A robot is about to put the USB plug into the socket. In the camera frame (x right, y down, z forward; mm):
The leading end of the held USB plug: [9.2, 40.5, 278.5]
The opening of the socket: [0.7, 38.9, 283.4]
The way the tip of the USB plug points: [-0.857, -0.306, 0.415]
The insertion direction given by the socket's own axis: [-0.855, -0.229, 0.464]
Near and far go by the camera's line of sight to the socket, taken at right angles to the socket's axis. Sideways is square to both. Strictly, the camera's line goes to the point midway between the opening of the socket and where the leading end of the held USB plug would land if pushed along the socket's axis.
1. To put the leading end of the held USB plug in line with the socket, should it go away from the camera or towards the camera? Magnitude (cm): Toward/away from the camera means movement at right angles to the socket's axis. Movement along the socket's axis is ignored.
0.0 cm

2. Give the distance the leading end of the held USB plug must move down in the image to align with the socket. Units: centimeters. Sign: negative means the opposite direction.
0.1

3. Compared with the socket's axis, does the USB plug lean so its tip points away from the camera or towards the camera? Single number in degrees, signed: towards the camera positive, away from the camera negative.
4

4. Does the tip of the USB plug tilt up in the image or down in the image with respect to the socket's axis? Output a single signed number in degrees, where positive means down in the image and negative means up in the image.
-4
